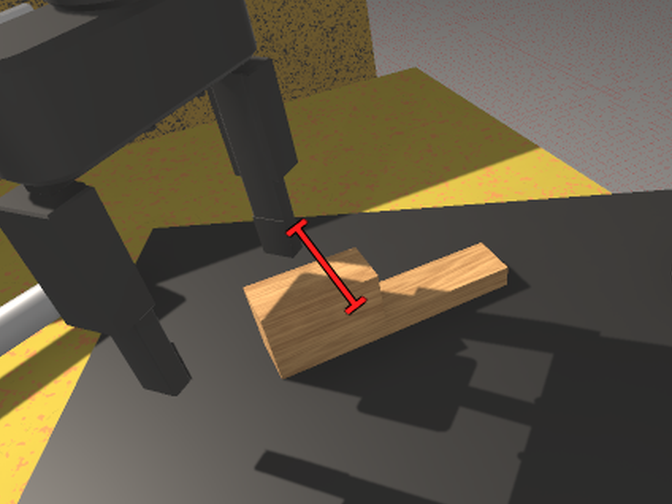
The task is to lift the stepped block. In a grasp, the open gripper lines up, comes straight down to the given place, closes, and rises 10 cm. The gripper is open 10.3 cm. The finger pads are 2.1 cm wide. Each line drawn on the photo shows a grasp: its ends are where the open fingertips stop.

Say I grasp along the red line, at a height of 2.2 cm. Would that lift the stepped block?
No
